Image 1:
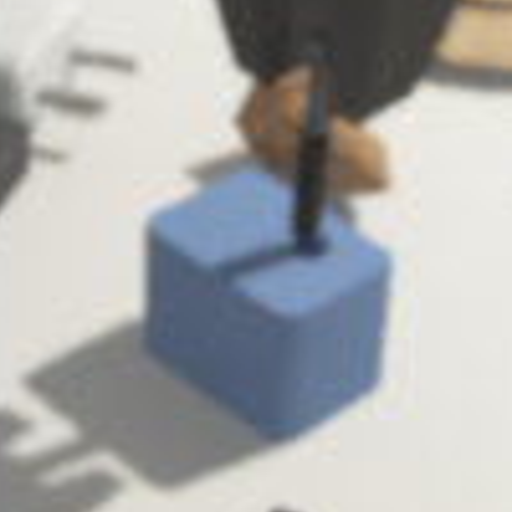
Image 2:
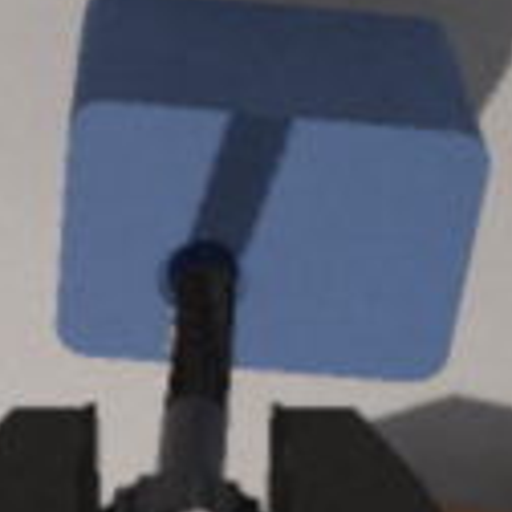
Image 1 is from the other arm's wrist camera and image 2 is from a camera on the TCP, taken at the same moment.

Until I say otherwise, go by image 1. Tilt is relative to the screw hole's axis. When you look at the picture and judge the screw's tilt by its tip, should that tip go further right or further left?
The tip should go further right.
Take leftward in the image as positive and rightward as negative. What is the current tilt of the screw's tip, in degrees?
2°
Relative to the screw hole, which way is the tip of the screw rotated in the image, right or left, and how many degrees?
Left, 2 degrees
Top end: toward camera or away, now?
toward
